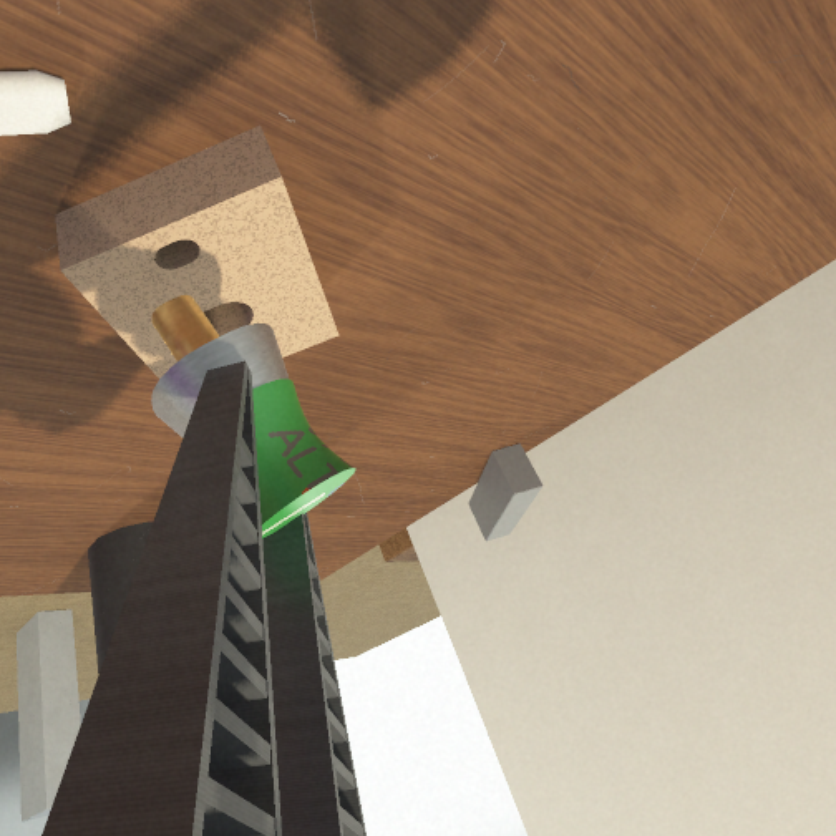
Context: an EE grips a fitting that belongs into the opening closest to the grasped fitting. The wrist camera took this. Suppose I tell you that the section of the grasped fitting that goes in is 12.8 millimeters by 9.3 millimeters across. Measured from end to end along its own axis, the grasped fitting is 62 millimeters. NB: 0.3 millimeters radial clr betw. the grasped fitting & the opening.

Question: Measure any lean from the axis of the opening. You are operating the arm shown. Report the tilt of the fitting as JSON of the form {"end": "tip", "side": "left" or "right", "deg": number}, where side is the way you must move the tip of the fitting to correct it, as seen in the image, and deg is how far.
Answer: {"end": "tip", "side": "right", "deg": 18}
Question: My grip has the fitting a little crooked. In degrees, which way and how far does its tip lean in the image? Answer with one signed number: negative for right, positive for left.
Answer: 18°
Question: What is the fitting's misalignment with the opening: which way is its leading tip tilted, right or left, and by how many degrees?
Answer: Left, 18 degrees
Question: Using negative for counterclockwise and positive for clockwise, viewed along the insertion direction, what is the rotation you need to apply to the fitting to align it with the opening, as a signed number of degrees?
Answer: -19°
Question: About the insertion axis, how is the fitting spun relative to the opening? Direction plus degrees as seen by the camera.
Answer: CW 19°
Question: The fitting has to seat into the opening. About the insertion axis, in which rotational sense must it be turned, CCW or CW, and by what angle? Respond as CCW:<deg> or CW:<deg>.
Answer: CCW:19
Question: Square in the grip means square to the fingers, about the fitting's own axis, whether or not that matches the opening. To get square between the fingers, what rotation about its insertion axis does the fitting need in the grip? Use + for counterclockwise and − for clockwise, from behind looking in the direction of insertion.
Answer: 11°
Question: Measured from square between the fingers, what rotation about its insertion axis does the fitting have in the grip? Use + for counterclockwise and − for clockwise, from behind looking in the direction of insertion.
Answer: -11°
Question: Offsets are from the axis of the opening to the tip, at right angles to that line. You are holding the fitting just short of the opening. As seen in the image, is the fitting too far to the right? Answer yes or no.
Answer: No
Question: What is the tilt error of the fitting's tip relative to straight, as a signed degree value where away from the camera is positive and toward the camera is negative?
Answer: -10°
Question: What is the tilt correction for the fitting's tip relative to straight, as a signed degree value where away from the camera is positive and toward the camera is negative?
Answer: +10°
